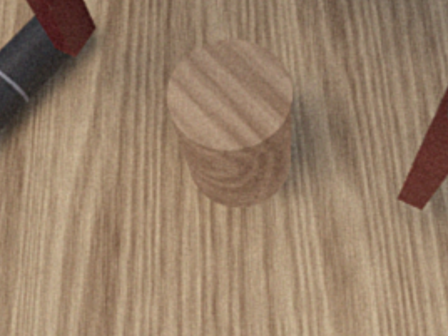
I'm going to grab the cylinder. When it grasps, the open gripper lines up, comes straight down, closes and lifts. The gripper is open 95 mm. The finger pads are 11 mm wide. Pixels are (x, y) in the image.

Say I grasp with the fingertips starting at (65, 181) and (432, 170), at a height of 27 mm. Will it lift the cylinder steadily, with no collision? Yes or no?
No
